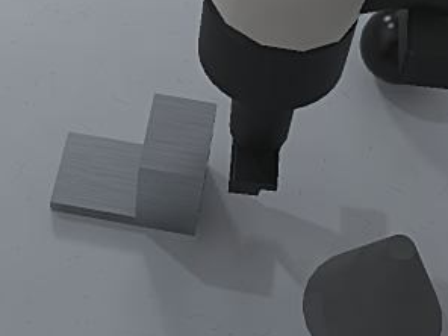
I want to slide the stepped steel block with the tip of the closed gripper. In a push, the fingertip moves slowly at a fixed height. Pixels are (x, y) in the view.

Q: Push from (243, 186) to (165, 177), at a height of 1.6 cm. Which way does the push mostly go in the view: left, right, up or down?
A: left

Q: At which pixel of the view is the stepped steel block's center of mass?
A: (161, 168)

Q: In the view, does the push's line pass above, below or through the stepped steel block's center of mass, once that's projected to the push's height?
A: Through it

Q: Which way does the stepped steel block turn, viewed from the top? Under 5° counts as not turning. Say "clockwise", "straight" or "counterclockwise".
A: straight
